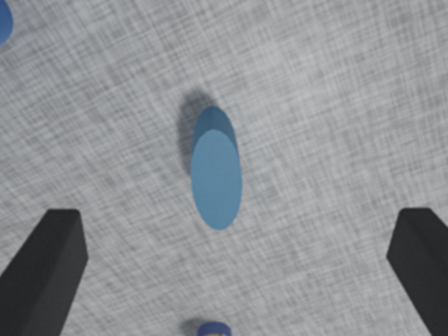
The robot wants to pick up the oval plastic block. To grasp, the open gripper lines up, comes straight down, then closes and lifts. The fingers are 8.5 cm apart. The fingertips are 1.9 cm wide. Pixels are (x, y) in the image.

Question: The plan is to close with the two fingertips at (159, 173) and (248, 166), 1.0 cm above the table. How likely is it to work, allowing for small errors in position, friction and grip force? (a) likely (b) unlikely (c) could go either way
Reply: a
